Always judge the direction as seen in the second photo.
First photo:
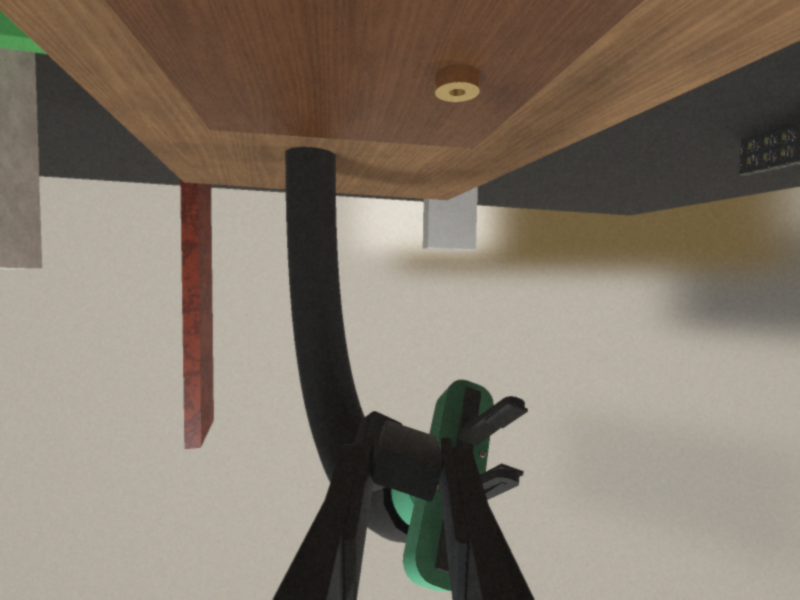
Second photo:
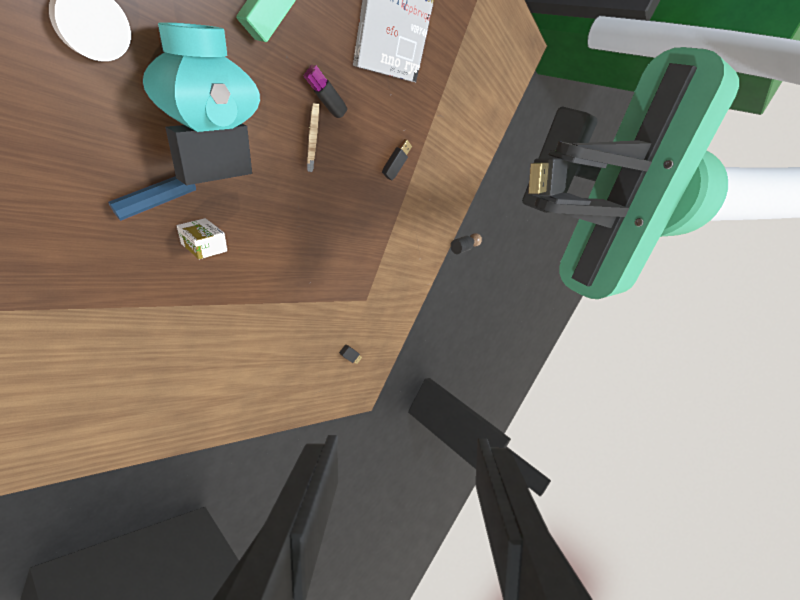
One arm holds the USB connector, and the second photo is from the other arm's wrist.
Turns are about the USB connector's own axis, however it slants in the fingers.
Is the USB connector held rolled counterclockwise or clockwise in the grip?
counterclockwise

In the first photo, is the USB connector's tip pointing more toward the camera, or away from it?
away
